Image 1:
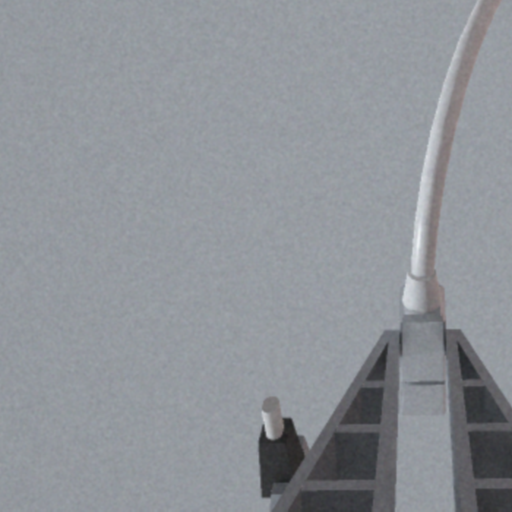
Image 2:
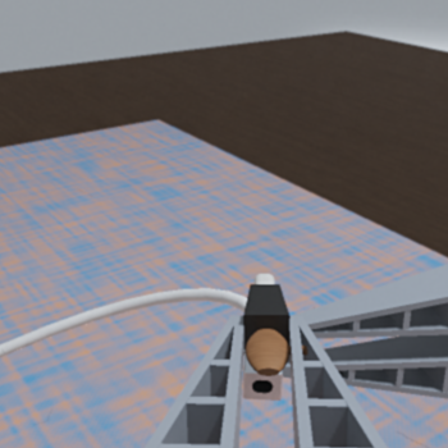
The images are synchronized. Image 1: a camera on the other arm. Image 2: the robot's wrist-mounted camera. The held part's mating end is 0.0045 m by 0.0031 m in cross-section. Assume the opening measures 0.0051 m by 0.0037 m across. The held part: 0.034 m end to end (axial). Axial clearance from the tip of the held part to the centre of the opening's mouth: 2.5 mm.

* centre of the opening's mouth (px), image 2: (262, 386)
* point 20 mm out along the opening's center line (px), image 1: (424, 467)

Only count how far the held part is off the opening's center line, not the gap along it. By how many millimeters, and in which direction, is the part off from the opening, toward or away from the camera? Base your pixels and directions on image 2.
29 mm toward the camera

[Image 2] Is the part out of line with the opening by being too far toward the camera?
Yes
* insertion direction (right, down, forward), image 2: [0.05, -0.31, 0.95]
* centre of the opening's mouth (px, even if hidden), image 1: (423, 397)
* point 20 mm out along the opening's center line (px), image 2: (262, 442)
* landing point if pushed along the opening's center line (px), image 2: (264, 274)
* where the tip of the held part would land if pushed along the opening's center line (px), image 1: (268, 395)

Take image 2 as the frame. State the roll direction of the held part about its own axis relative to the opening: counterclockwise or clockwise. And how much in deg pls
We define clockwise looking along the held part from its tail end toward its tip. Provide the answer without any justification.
2.6° counterclockwise

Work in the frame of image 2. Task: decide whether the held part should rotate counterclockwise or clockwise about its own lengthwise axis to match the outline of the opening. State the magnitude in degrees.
2.6° clockwise
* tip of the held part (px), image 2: (264, 279)

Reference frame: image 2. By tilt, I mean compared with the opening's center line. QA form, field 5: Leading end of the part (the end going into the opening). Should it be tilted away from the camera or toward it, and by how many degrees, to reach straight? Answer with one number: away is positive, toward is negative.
2.0°

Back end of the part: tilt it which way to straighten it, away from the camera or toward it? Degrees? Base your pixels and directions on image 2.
Toward the camera, 2.0°

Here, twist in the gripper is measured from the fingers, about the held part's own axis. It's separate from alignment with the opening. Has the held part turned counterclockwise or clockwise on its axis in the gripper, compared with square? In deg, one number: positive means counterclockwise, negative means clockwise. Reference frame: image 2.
0.0
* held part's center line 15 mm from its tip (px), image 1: (280, 457)
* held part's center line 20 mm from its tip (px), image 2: (266, 328)
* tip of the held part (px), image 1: (270, 404)

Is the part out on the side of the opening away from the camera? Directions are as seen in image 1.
Yes
